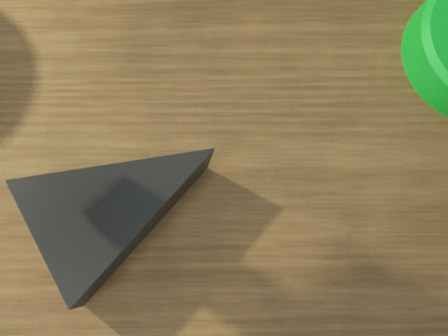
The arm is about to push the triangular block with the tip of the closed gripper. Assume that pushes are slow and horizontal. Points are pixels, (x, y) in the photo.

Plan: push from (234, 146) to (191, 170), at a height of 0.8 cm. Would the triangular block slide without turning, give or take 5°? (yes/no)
yes
